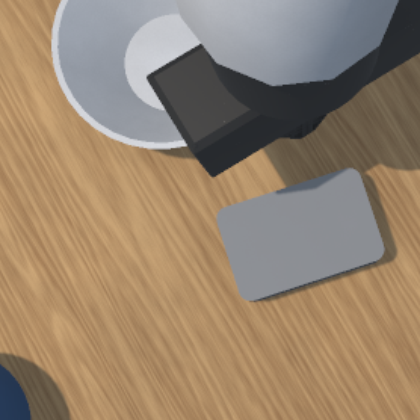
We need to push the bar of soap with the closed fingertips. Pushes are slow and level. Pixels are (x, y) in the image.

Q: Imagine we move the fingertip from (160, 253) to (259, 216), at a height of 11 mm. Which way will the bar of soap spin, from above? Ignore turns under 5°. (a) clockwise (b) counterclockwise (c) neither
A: a
